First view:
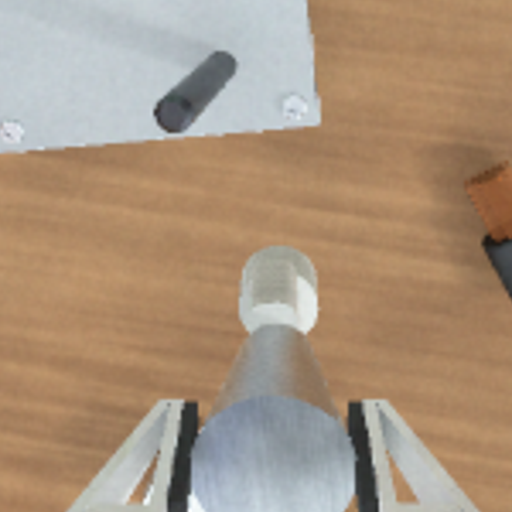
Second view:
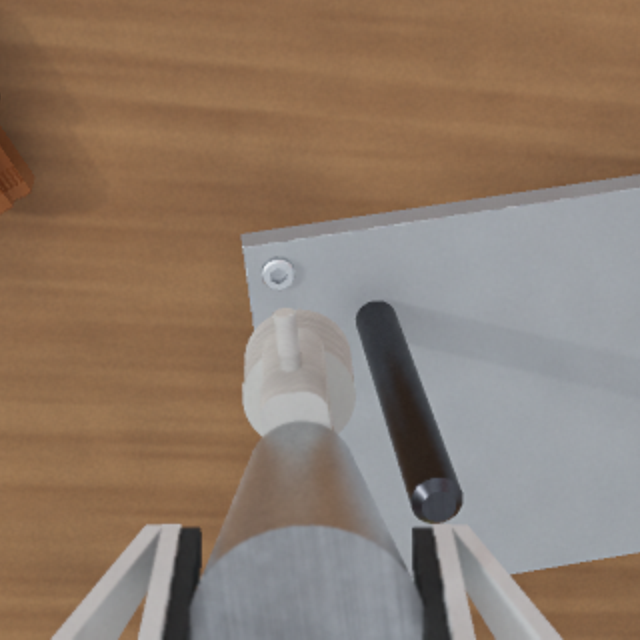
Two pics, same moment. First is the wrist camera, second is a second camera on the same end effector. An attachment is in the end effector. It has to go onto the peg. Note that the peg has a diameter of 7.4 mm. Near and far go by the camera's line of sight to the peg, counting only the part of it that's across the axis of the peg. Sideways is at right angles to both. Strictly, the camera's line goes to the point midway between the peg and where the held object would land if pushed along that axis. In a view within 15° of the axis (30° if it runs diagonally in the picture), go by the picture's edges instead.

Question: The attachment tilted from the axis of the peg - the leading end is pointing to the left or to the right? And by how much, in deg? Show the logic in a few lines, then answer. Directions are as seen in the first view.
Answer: Leading end at (279, 279)
50 mm back along its center line: (273, 462)
If it were straight, that would be at (237, 441)
The difference has a component of 42.1 px to the right
At about 8.18 px/mm, that's 42.1 / 8.18 = 5.1 mm
Its tail end leans asin(5.1 / 50) = 6° that way, so its leading end points to the left
=> left, 6°

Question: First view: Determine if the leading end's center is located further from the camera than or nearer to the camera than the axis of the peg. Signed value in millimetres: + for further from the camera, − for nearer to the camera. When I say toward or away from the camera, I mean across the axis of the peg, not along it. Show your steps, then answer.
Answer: The first view: leading end at (279, 279), peg at (172, 115)
The second view: leading end at (298, 357), peg at (439, 506)
Let g be the gap along the axis, d the offset away from the first view's camera, and s the offset to the right in the first view
s ≈ 30.4 mm
In the first view it looks 7.5 mm out along the axis: 0.31 g + 0.91 d - 0.29 s = 7.5
In the second view it looks -21.9 mm out along the axis: 0.61 g - 0.57 d - 0.56 s = -21.9
Solving: g = 6.6 mm, d = 15.7 mm
=> 15.7
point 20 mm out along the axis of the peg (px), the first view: (145, 143)
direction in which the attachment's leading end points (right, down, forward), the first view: [0.02, -0.22, 0.97]
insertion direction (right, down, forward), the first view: [0.11, -0.17, 0.98]
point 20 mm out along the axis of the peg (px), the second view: (472, 606)
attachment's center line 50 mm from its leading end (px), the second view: (306, 619)
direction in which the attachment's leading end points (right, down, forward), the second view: [-0.02, -0.23, 0.97]
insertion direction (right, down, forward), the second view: [-0.11, -0.28, 0.95]
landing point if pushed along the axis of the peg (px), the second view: (293, 332)
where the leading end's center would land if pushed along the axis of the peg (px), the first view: (282, 265)
